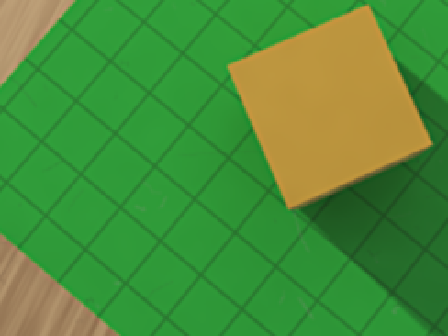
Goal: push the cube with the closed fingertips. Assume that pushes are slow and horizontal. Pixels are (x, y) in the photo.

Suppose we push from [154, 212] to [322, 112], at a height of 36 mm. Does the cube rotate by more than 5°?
No
